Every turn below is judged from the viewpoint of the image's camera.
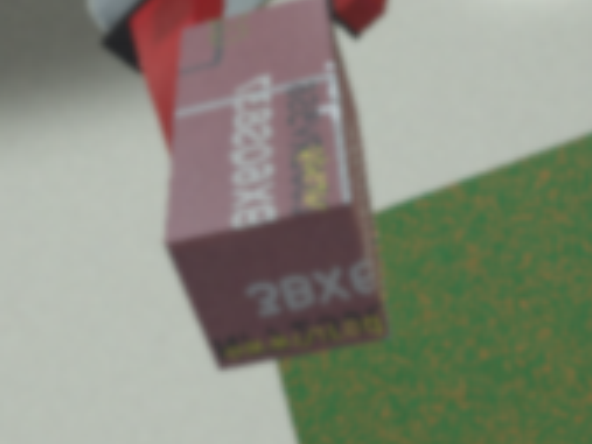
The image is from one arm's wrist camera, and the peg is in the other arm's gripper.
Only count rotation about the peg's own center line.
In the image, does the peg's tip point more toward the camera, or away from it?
Toward

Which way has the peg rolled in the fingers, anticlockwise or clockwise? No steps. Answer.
Clockwise

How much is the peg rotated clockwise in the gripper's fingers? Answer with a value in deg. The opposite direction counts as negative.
30
